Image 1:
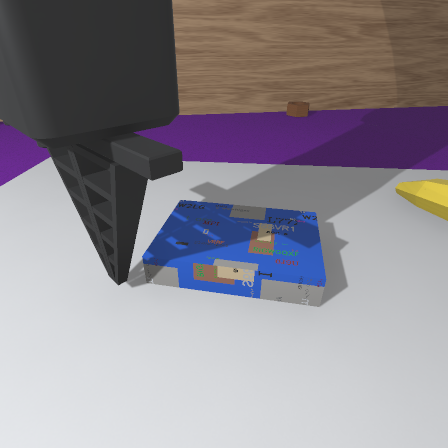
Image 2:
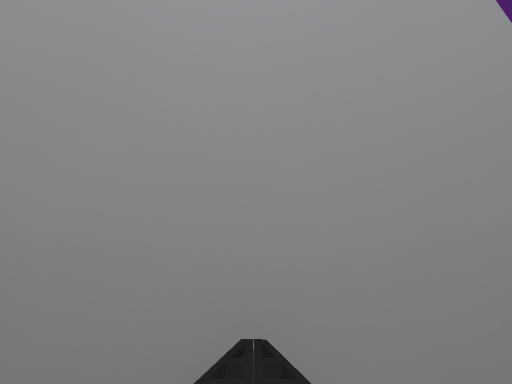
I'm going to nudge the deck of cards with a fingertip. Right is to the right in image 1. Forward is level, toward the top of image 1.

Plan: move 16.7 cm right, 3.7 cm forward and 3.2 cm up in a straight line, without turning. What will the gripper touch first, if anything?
The deck of cards
